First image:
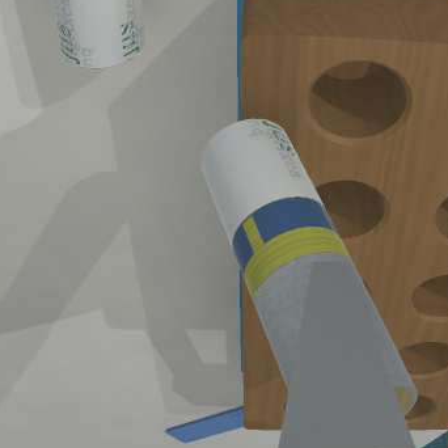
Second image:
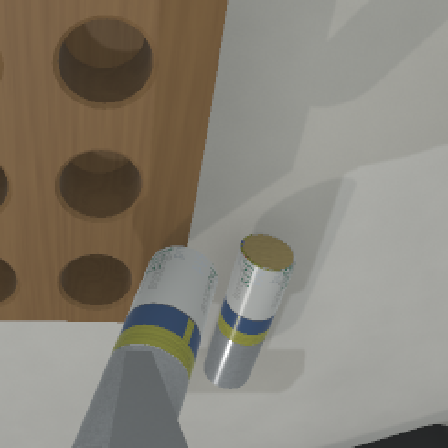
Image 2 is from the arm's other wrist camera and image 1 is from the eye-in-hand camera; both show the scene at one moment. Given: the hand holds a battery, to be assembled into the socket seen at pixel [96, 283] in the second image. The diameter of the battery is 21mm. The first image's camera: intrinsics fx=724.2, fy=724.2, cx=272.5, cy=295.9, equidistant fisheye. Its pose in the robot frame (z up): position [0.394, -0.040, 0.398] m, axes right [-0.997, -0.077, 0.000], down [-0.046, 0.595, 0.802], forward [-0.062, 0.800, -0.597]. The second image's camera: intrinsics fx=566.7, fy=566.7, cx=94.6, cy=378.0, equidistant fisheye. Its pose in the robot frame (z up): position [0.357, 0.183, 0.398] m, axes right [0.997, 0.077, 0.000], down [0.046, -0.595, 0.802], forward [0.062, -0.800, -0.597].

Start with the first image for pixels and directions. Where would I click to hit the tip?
(244, 153)
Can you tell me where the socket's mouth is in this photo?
(358, 104)
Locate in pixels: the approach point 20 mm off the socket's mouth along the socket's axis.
(366, 164)
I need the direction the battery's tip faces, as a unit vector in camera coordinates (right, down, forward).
[-0.32, -0.77, 0.55]
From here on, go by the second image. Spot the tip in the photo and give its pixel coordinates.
(183, 273)
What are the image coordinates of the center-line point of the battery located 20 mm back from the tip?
(167, 318)
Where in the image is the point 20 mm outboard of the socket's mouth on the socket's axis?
(96, 330)
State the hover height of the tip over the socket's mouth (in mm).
5.8 mm
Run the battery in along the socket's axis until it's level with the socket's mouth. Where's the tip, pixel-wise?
(181, 260)
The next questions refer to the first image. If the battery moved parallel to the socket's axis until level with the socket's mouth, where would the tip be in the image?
(245, 137)
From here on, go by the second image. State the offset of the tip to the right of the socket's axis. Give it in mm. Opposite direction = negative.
26.6
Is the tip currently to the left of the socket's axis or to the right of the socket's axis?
right
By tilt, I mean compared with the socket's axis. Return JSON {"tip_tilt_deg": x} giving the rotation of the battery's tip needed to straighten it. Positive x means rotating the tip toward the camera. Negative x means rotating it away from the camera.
{"tip_tilt_deg": 3.5}
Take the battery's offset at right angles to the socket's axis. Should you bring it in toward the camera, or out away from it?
Out away from it
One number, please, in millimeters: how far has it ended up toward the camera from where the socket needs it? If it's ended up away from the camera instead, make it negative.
+7.0 mm
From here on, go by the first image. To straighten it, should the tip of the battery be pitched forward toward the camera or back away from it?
The tip should be pitched back away from the camera.
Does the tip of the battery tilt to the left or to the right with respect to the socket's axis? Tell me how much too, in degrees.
left, 18.6°
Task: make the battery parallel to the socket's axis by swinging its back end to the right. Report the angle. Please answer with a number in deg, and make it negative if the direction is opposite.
-18.6
